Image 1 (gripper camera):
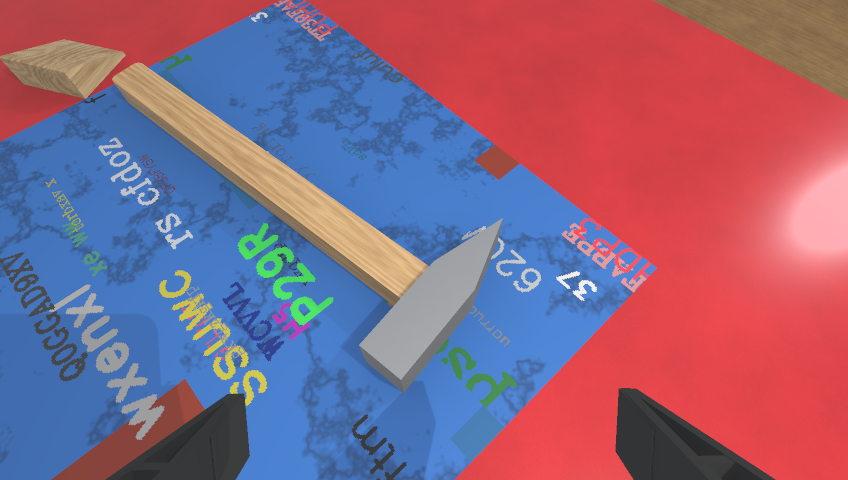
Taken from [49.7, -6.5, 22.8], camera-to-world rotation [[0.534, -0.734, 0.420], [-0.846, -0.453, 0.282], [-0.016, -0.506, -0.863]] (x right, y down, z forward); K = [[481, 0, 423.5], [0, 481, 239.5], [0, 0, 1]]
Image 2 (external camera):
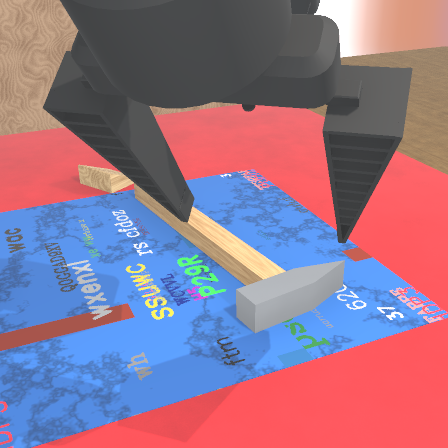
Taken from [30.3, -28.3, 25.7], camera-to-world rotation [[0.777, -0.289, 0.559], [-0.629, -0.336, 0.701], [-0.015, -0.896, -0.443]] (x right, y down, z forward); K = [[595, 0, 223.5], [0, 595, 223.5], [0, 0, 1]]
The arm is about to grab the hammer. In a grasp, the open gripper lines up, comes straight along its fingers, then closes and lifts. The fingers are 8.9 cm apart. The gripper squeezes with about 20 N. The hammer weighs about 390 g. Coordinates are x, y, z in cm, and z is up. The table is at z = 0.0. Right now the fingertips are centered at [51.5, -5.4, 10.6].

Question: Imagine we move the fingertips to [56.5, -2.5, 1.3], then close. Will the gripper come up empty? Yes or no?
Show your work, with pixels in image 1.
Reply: Open fingertips: [342, 328] and [532, 325]
Their height above the table: 1.3 cm
Way in: clear.
The fingers overlap it by 2.1 cm from their tips.
Width at the pads: 4.1 cm
Once gripped, the pads press on it head-on.
Weight: about 390 g
Center of mass: [402, 284]
The pads can hold that.
Answer: No
